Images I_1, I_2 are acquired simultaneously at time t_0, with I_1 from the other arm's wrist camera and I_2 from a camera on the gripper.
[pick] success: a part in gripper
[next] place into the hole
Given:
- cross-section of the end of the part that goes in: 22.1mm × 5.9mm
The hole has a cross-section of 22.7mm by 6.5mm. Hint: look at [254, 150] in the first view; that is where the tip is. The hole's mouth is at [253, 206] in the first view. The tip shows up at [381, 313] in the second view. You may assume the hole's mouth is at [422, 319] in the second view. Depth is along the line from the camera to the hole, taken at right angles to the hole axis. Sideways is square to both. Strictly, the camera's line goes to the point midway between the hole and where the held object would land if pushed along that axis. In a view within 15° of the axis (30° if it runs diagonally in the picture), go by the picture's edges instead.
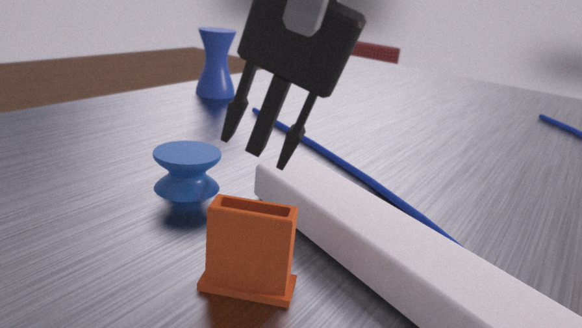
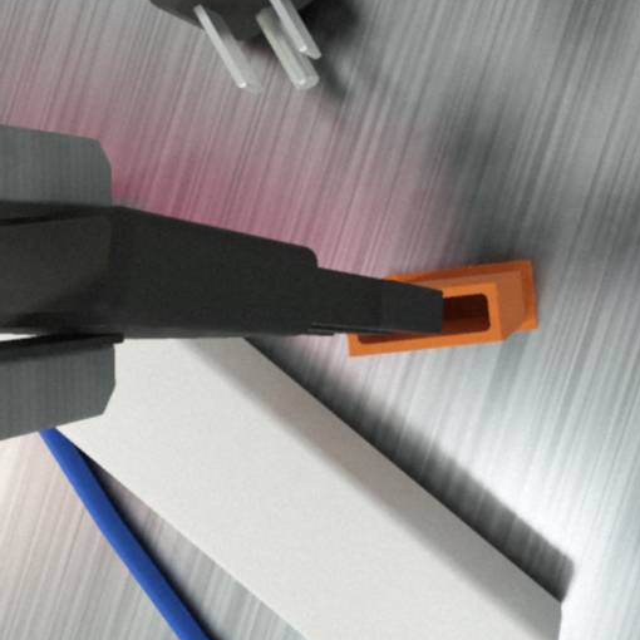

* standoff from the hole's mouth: 19.8 mm
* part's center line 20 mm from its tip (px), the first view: [277, 92]
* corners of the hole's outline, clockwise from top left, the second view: [354, 307], [487, 292], [491, 331], [358, 345]
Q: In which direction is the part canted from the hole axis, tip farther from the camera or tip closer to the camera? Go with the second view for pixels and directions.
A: closer
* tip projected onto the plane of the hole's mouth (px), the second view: [421, 299]
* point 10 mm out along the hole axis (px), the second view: [404, 327]
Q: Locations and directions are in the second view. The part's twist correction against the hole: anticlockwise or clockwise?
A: The twist correction is anticlockwise.
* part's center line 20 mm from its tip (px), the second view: [268, 300]
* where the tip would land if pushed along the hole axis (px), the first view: [250, 211]
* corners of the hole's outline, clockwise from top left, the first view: [221, 196], [291, 207], [287, 217], [215, 205]
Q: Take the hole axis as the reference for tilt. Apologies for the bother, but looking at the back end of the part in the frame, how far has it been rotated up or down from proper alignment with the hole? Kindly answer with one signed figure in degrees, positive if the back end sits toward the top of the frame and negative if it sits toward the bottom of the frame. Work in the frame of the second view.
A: +17°
